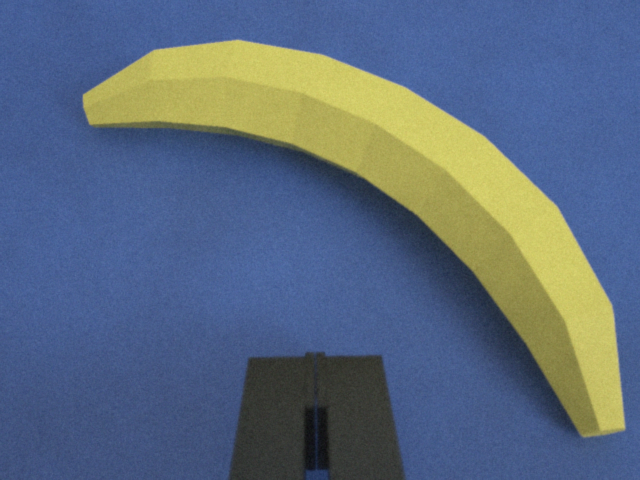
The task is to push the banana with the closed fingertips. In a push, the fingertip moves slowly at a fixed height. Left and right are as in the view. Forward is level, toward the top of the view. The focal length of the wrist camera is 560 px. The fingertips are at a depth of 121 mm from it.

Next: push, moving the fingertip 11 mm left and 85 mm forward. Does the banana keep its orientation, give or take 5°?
No

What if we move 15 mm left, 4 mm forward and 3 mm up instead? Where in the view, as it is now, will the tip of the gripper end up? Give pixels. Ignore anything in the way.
(244, 362)

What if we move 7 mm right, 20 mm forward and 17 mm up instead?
(349, 265)

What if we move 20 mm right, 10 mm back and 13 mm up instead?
(423, 417)
